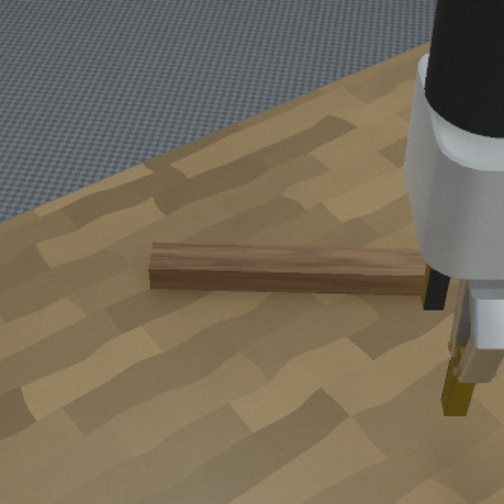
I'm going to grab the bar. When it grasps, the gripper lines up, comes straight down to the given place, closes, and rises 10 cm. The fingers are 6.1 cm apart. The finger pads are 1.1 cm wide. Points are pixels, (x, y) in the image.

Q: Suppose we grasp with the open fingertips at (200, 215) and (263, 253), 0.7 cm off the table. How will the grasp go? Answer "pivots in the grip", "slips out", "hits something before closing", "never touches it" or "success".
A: hits something before closing
